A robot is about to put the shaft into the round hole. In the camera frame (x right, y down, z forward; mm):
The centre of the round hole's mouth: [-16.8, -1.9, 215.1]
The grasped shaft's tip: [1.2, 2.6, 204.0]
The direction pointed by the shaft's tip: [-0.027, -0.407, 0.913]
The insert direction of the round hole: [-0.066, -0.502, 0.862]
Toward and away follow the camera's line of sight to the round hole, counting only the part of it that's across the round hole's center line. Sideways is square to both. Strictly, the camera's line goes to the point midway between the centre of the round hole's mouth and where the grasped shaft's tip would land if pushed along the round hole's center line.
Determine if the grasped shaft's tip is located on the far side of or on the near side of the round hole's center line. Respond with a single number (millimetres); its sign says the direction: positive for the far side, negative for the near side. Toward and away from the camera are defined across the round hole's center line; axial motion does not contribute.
-1.1

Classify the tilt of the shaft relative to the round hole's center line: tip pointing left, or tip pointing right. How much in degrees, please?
2° right

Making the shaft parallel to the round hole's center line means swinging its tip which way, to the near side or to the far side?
near side

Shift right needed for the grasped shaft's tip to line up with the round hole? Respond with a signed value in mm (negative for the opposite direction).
-17.2
